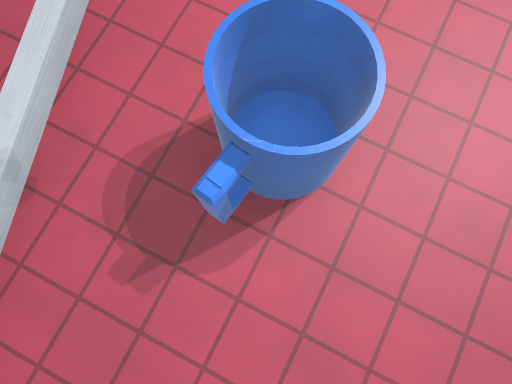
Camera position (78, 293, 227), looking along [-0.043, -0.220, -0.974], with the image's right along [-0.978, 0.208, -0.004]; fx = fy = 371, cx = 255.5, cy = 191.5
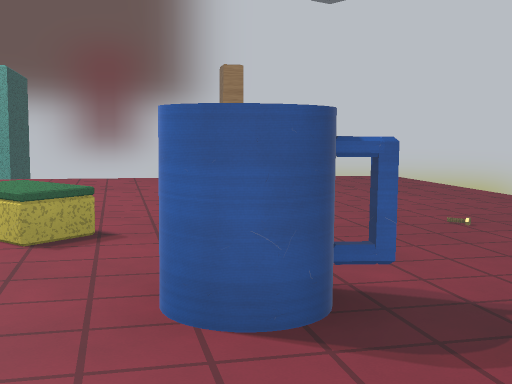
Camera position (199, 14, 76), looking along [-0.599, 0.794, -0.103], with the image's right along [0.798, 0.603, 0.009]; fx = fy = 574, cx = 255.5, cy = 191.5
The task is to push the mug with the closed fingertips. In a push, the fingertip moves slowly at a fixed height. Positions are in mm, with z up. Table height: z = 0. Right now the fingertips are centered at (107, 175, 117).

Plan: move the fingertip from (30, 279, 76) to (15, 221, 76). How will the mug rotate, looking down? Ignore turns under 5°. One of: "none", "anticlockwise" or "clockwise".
anticlockwise
